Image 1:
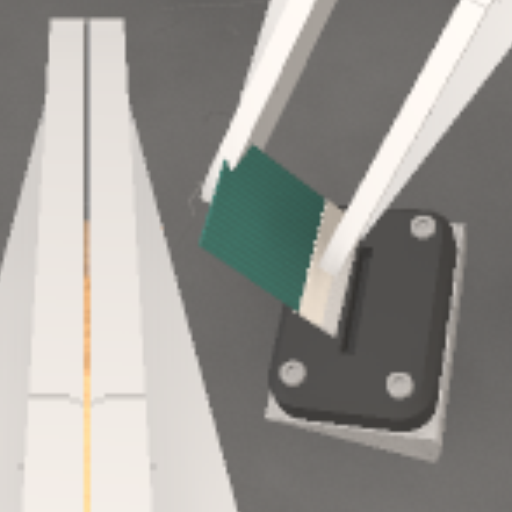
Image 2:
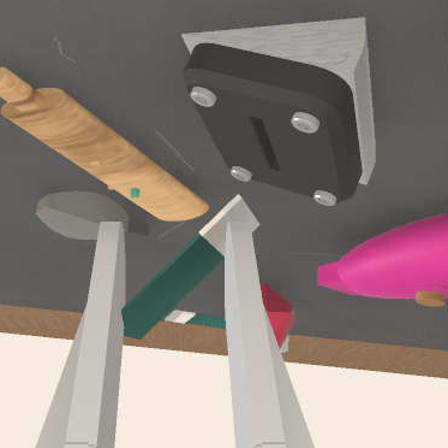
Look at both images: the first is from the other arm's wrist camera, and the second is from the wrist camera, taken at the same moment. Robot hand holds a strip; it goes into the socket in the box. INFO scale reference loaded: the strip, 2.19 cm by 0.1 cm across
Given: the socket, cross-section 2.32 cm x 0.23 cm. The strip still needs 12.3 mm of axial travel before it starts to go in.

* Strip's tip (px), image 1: (346, 279)
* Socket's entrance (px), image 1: (356, 297)
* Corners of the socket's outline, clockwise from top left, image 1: (360, 245), (372, 246), (353, 353), (340, 352)
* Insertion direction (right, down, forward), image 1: [0.34, 0.64, 0.69]
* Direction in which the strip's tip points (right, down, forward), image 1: [0.71, 0.52, 0.47]
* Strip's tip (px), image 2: (249, 210)
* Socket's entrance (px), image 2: (266, 146)
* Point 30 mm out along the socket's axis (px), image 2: (206, 286)
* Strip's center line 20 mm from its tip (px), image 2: (177, 281)
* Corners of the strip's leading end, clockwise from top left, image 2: (237, 193), (241, 197), (260, 224), (256, 221)
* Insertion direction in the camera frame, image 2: [0.40, -0.90, 0.19]
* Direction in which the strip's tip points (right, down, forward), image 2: [0.71, -0.70, -0.06]
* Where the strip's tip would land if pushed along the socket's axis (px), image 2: (273, 155)
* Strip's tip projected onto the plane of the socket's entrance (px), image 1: (358, 313)
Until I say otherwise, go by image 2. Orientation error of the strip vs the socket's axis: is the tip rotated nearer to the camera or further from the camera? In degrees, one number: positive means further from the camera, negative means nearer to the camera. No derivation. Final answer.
-13
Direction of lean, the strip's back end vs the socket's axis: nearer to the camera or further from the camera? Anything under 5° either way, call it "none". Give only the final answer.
Further
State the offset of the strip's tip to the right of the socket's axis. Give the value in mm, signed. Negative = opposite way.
1.9
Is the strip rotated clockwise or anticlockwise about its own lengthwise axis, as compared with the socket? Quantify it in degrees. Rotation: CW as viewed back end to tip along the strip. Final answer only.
6° clockwise
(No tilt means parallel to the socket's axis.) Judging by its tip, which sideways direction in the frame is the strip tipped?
Right
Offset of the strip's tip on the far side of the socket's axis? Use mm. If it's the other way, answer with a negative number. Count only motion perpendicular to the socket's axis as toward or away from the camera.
2.8
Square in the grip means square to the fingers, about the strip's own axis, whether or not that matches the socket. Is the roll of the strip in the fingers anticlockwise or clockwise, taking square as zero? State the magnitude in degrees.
22° anticlockwise
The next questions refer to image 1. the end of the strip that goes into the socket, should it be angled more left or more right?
left
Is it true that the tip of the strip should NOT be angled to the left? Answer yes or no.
no
